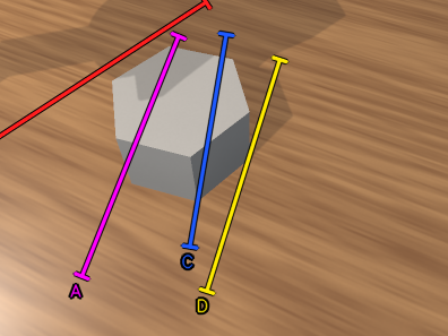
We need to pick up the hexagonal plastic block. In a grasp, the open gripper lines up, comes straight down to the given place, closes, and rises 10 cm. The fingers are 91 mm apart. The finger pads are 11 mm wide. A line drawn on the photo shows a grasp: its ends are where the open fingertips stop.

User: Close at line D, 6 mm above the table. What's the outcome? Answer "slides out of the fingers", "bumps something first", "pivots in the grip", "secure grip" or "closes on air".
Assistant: slides out of the fingers
